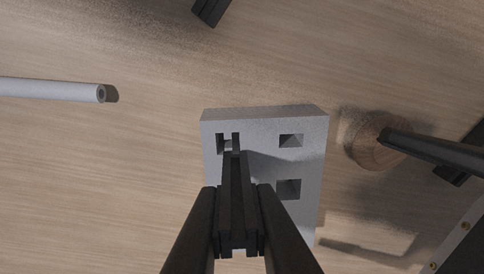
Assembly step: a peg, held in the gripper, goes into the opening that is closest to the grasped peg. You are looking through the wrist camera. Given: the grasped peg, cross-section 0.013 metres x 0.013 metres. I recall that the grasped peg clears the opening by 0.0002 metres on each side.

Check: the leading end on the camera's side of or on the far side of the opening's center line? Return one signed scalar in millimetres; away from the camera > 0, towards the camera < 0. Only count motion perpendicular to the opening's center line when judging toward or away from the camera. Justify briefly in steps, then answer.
Leading end at (235, 160), opening at (228, 143)
Gap along the axis ≈ 1.1 mm
Pushed straight in, it lands at (235, 159)
Its miss has a component of 16.0 px away from the camera
Scale that way ≈ 1.58 px/mm
Offset = 16.0 / 1.58 = 10.1 mm
So: 10.1

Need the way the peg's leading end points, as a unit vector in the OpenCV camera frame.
[-0.05, -0.38, 0.92]

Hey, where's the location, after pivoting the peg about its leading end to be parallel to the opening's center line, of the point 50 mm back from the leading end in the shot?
(238, 226)
